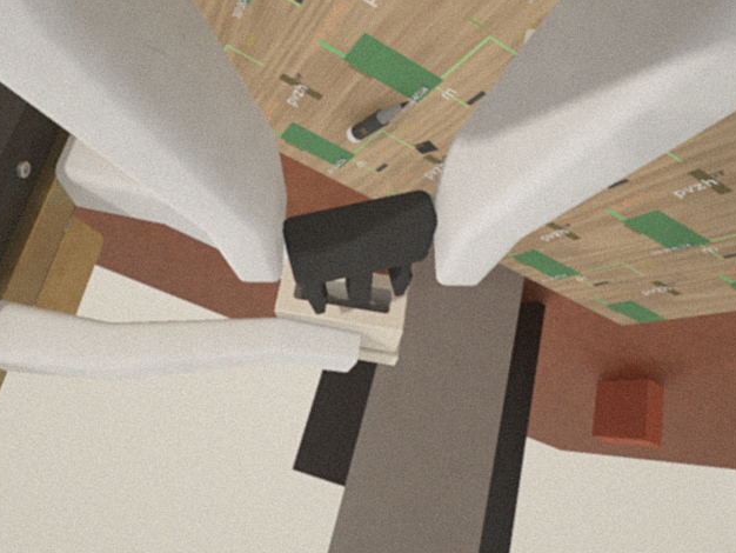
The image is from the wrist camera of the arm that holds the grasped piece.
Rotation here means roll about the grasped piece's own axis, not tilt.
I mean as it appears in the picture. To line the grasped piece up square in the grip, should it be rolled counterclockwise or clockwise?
clockwise
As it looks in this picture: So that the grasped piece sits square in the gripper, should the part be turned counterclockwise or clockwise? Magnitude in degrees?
14° clockwise
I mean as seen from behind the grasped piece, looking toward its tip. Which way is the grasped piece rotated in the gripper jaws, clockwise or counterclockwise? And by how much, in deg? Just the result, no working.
14° counterclockwise
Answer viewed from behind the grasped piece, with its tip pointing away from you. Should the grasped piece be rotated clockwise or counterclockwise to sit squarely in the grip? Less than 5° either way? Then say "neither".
clockwise
